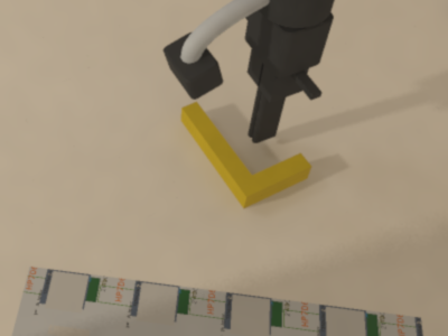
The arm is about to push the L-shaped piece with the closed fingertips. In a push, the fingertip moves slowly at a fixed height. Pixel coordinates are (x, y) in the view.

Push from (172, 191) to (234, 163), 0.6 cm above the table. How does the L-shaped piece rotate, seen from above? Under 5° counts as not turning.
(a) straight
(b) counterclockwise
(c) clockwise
a
